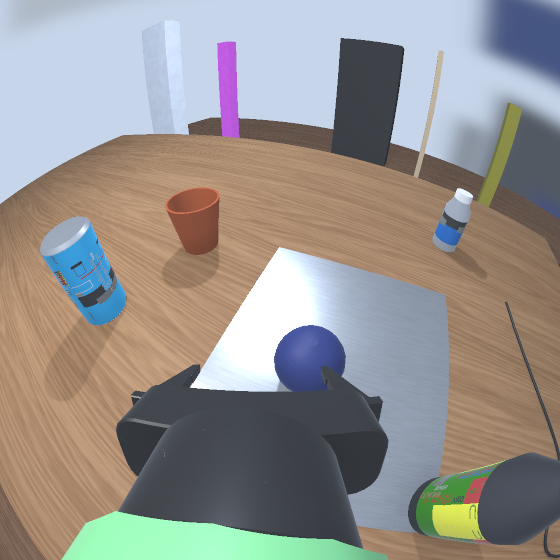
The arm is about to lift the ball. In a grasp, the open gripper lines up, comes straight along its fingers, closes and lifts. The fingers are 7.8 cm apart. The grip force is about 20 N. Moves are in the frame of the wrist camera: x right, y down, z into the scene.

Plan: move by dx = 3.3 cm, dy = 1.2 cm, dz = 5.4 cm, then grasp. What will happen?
It's held firmly, and lifts cleanly.

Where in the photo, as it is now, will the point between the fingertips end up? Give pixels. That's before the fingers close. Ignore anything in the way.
(304, 361)

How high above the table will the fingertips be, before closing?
3.2 cm
